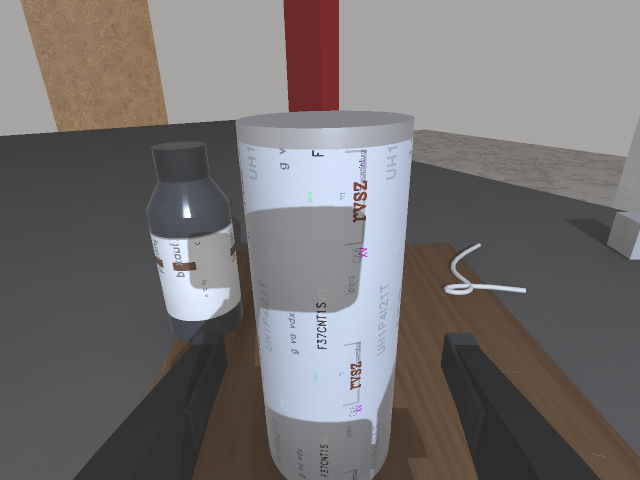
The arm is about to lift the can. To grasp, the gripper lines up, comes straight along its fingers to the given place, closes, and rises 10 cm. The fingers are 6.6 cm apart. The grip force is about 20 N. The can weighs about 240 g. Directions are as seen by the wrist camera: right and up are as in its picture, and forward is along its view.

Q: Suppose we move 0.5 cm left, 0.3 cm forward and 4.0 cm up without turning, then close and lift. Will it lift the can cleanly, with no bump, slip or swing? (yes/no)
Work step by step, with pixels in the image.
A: Open fingertips: (213, 219) and (422, 217)
Their height above the table: 10.5 cm
Way in: clear.
The fingers overlap it by 1.9 cm from their tips.
Width at the pads: 4.9 cm
Once gripped, the pads press on it about 20° from head-on.
Weight: about 240 g
Center of mass: (327, 305)
The pads can hold that.
Answer: yes
